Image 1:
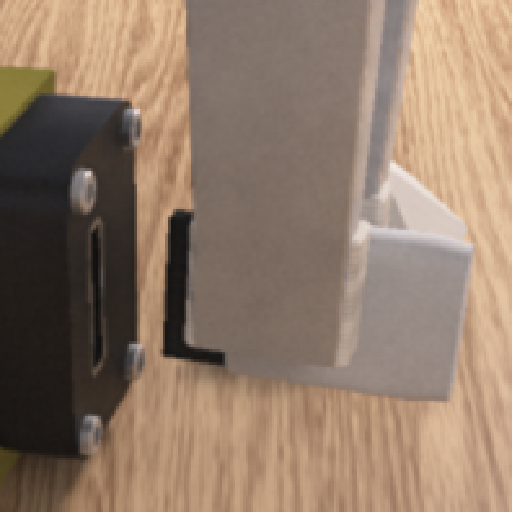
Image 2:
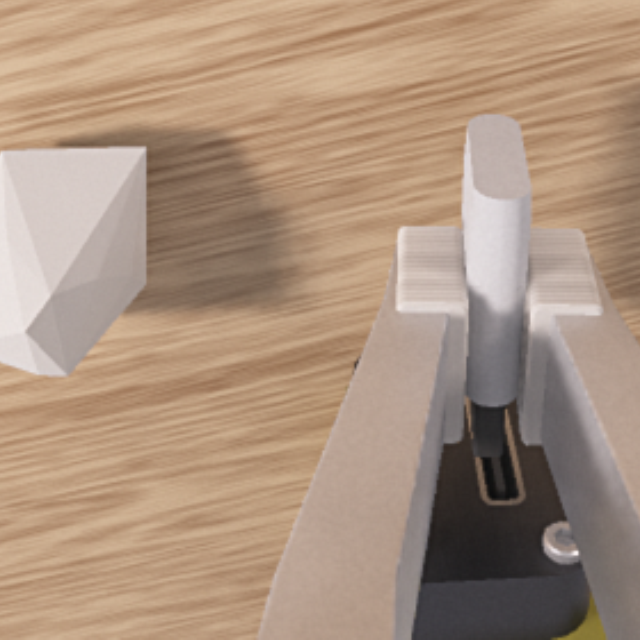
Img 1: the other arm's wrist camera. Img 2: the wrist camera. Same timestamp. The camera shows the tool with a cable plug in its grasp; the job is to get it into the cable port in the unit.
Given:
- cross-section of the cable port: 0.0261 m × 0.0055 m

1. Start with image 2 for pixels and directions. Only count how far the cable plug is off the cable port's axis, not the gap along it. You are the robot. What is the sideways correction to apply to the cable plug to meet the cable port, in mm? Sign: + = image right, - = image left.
+2.0 mm
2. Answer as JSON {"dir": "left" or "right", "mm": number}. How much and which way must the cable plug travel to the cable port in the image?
{"dir": "right", "mm": 2.0}
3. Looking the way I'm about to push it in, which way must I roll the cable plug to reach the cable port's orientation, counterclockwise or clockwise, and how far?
Counterclockwise, 5°.
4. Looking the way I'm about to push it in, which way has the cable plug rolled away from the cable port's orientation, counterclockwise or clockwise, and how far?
Clockwise, 5°.
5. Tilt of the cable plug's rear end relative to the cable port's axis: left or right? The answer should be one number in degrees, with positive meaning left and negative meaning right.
-1
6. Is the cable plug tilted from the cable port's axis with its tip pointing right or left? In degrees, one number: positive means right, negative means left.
-1
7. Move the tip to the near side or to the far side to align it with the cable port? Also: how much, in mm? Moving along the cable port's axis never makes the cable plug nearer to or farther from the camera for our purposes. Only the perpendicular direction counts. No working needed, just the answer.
3.2 mm to the far side
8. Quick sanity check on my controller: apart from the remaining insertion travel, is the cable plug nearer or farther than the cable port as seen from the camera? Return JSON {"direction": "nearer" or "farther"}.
{"direction": "nearer"}
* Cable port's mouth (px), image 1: [96, 298]
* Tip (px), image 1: [168, 284]
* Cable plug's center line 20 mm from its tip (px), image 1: [284, 300]
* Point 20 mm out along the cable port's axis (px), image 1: [210, 311]
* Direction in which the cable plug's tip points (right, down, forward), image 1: [-0.94, -0.19, 0.29]
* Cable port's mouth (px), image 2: [493, 442]
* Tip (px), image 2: [483, 403]
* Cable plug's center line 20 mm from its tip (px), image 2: [488, 308]
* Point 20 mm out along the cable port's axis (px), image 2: [497, 355]
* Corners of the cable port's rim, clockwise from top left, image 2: [468, 392], [497, 391], [520, 499], [488, 501]
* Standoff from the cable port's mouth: 12.1 mm
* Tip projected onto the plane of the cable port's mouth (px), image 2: [481, 455]
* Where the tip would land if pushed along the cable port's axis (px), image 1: [100, 276]
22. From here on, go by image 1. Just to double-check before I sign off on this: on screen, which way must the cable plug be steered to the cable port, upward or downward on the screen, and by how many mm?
Downward, 3.7 mm
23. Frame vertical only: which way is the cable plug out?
Toward the top
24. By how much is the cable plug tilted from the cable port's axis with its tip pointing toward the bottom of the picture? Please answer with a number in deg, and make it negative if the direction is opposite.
-1
